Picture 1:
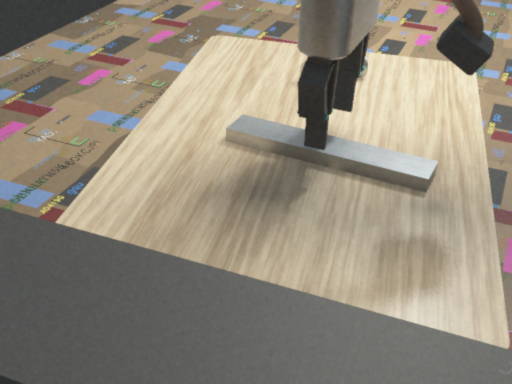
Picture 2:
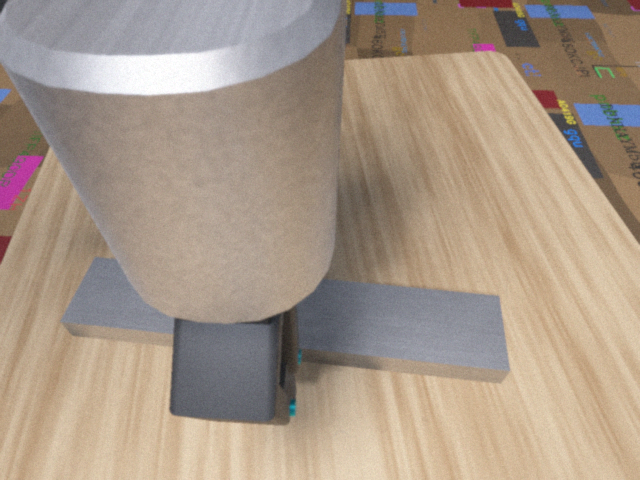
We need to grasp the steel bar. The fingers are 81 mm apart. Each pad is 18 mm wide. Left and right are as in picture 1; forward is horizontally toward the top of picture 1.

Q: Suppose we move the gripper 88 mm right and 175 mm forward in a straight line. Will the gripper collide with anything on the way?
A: No.
